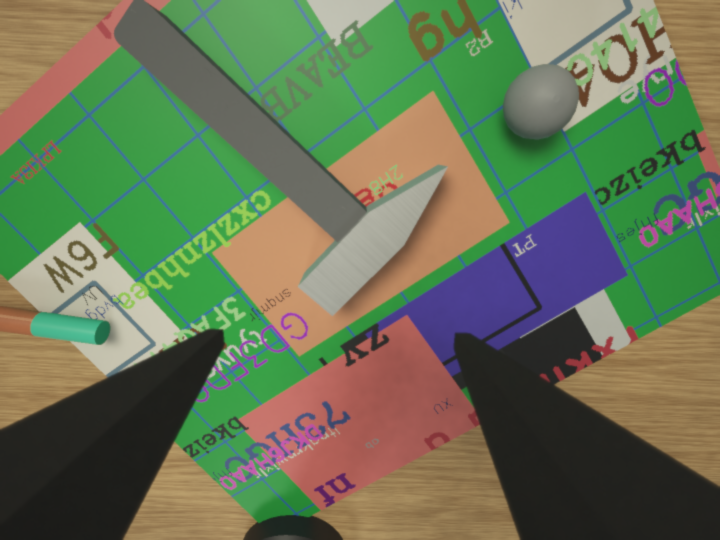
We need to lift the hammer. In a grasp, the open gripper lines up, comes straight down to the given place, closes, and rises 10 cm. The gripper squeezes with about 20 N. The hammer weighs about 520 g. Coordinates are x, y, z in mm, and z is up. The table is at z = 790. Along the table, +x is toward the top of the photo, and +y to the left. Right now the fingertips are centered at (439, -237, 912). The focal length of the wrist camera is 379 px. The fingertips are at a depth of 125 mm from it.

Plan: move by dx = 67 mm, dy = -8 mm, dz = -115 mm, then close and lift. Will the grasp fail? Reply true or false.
true
